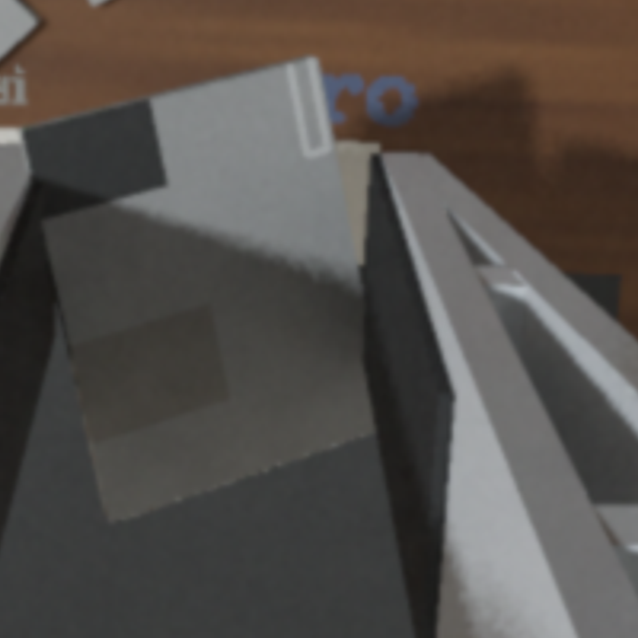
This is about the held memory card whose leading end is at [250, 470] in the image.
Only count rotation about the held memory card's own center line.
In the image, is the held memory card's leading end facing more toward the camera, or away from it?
away
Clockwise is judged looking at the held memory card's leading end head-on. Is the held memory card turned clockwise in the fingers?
yes
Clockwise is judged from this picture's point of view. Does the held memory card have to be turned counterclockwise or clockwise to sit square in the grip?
clockwise
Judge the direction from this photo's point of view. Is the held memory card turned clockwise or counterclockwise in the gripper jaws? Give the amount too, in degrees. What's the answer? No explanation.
counterclockwise, 17°
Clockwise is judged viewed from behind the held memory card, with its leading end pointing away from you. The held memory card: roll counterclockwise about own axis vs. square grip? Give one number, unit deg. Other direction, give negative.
+17
